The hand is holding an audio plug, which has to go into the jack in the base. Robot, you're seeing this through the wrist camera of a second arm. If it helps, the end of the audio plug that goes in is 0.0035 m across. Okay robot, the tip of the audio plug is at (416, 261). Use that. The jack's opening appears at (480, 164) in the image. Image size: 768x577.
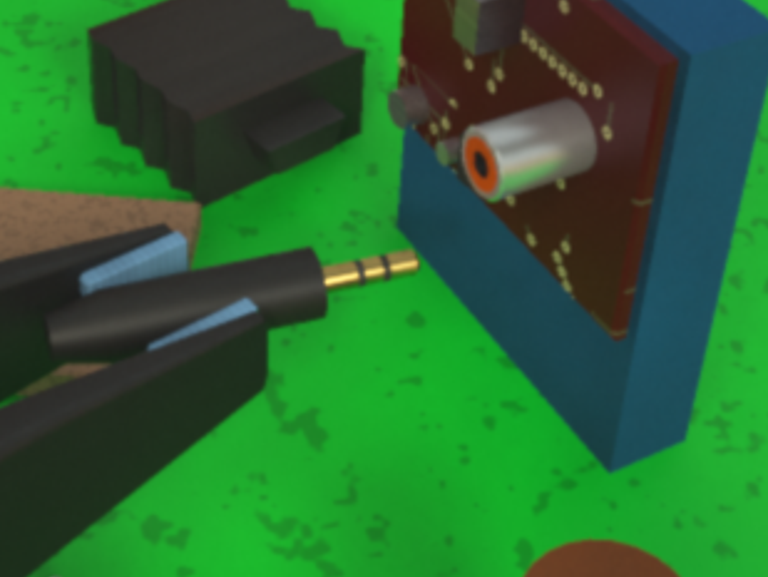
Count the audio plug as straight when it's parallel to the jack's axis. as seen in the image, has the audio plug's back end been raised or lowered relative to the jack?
it's been raised.
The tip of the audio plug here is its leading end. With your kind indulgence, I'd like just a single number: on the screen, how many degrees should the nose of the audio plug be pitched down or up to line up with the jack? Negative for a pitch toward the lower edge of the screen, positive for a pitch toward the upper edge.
+7°
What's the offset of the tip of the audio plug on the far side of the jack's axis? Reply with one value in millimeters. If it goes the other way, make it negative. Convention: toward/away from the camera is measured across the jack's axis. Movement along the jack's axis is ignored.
6.5
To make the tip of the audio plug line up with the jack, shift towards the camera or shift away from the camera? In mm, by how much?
towards, 6.5 mm
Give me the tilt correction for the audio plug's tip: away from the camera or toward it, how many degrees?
Away from the camera, 6°
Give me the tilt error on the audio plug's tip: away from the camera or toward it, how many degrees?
Toward the camera, 6°
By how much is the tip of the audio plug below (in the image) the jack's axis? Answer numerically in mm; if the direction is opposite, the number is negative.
9.4
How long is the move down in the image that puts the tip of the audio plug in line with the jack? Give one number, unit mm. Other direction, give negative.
-9.4
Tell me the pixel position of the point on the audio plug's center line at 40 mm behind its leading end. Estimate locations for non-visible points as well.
(116, 324)
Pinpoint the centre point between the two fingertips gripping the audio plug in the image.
(218, 302)
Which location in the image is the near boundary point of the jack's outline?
(487, 162)
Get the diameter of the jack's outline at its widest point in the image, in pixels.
29 px
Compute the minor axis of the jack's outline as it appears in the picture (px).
14 px
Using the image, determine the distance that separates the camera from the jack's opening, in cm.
21.1 cm
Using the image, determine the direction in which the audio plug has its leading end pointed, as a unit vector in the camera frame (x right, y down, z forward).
[0.93, -0.16, 0.33]
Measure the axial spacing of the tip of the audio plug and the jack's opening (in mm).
10.3 mm
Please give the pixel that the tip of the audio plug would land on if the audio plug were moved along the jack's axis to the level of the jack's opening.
(481, 238)
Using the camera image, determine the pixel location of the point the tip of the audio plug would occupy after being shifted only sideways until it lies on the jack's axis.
(413, 186)
